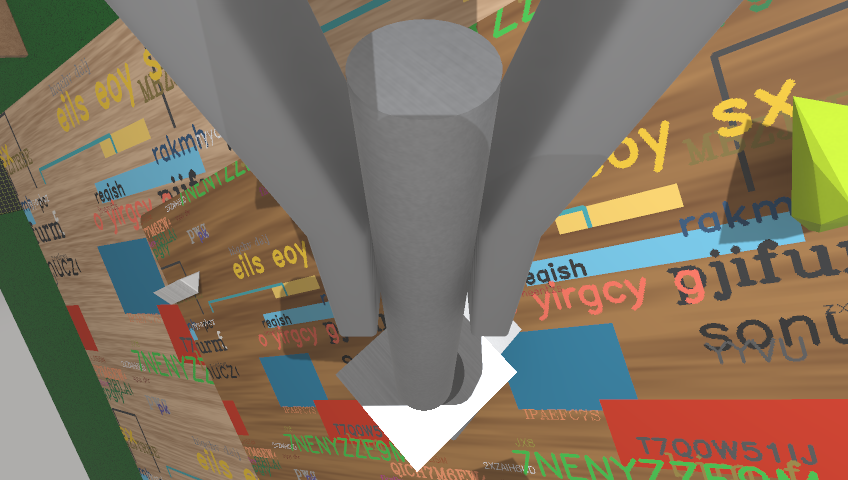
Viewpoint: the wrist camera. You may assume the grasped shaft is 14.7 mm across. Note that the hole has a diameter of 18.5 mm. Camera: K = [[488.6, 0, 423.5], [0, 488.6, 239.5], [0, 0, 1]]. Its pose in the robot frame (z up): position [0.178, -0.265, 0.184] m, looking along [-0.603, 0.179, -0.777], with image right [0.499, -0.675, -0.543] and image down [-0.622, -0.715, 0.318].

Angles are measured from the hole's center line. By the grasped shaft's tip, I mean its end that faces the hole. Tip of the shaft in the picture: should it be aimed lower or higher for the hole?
higher
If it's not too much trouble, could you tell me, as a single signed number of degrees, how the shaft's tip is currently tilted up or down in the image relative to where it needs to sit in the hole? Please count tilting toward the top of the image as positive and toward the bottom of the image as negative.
-18°
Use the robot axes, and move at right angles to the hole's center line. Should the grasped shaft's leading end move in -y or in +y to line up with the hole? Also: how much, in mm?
+y, 0.3 mm
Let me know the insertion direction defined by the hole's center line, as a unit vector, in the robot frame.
[-0.76, 0.00, -0.65]
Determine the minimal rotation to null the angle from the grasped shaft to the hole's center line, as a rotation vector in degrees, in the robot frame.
[9, -11, -11]
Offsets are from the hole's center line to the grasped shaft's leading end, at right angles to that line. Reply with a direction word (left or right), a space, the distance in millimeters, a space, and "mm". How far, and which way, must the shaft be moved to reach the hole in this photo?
right 2.2 mm
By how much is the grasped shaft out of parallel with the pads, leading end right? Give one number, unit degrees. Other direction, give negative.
0
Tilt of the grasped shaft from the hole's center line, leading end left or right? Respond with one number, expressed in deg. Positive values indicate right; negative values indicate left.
1
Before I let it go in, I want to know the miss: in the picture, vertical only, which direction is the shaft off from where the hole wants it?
Down
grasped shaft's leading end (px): (423, 381)
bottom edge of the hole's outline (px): (431, 407)
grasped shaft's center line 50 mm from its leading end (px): (423, 293)
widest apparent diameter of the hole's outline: 69 px
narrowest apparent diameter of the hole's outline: 66 px
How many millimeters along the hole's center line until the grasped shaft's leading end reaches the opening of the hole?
Hard to tell from nearly end-on: about 0 to 11 mm. A look from the side would settle it.
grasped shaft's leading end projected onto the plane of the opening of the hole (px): (423, 381)
